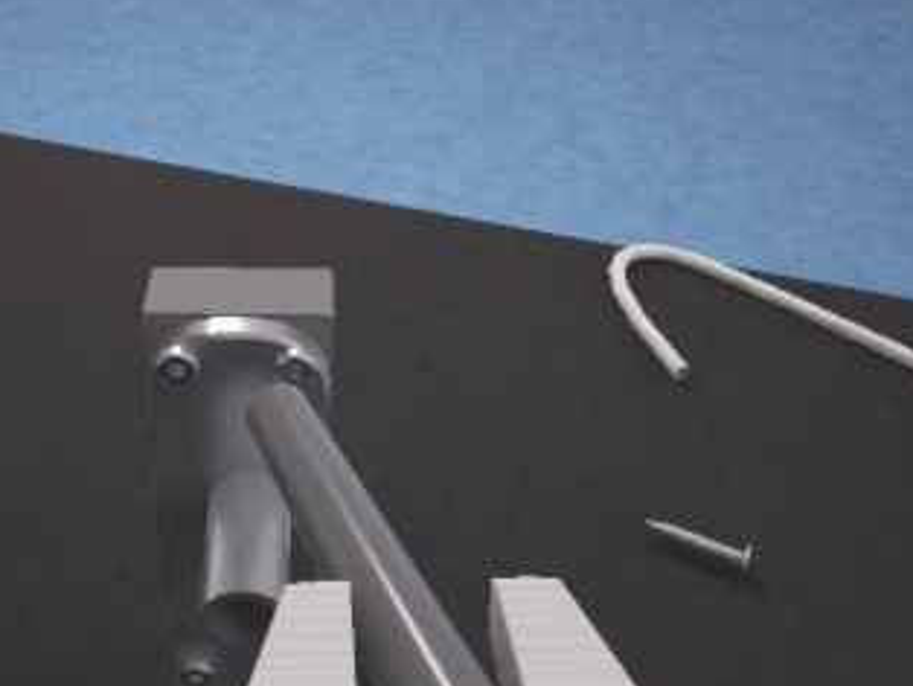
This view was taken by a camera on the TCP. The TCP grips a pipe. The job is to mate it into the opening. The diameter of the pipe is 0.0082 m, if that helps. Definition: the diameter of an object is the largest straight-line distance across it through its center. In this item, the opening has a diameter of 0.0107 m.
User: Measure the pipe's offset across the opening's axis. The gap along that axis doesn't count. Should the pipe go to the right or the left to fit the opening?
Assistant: It should go to the left.

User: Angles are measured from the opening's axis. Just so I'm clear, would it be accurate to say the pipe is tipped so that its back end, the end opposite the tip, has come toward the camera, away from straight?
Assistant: Yes

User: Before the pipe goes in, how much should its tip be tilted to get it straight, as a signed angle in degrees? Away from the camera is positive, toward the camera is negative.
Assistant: -15°

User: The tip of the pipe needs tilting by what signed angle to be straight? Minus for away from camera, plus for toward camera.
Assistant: +15°

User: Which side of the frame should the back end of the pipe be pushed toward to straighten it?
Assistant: Left

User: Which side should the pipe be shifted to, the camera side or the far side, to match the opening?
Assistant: The far side, 42.9 mm.

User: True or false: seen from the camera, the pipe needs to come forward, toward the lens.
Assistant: False

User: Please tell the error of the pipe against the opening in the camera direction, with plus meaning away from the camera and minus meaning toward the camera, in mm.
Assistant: -42.9 mm
